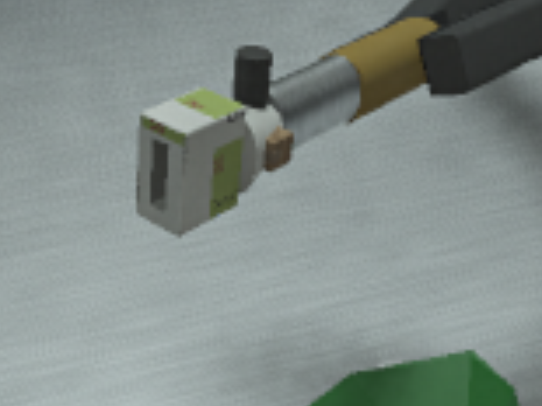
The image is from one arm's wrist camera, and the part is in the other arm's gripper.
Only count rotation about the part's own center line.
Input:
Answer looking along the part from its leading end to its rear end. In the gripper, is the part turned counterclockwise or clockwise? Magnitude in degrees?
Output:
Clockwise, 24 degrees
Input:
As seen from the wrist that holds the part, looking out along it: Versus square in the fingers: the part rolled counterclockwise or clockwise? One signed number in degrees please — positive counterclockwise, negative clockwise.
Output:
24
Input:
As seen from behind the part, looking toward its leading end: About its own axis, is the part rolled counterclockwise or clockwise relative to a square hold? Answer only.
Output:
Counterclockwise
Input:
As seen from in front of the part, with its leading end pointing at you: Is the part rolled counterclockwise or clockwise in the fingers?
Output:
Clockwise
